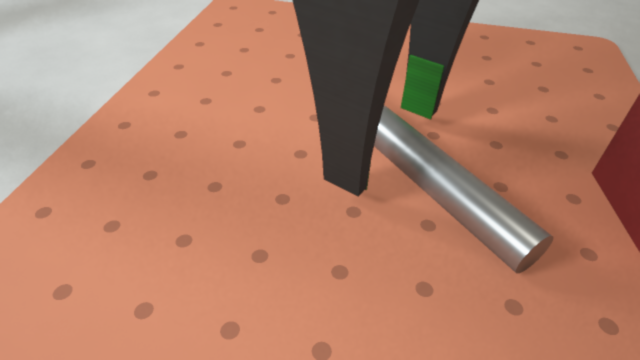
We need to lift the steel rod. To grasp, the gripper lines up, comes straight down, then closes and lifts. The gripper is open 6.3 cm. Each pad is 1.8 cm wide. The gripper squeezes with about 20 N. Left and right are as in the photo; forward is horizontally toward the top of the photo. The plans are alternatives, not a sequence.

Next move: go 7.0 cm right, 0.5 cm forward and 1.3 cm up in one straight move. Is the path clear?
No.

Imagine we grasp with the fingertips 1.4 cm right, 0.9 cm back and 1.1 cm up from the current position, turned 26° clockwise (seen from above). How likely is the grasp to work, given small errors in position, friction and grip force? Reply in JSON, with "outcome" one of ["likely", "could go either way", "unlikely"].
{"outcome": "unlikely"}

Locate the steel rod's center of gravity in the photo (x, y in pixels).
[418, 158]
